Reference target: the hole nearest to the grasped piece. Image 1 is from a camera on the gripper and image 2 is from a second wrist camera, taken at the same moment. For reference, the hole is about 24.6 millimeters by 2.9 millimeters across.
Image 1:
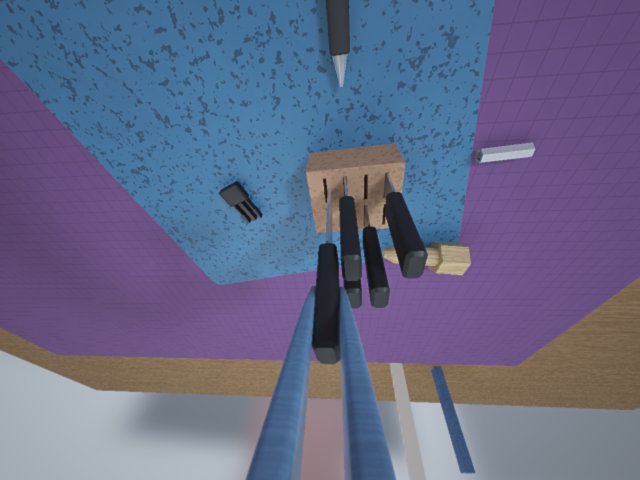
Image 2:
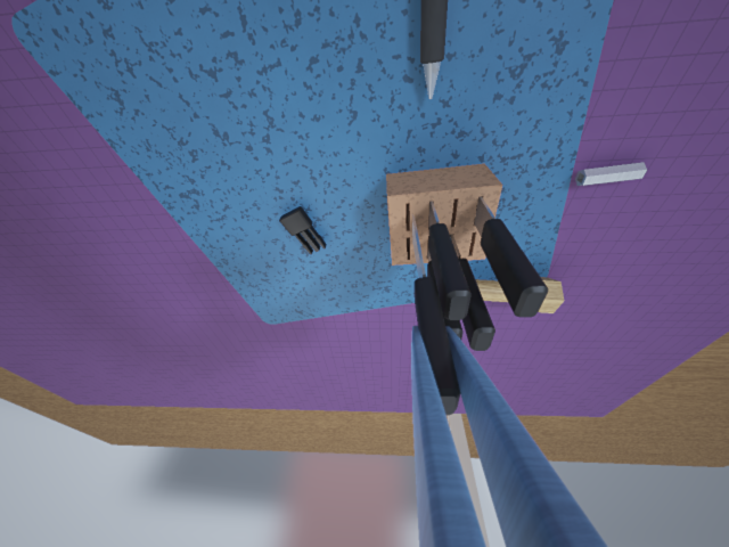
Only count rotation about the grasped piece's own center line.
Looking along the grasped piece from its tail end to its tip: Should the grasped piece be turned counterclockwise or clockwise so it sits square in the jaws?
Clockwise

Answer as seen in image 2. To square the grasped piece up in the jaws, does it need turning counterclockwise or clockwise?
Clockwise
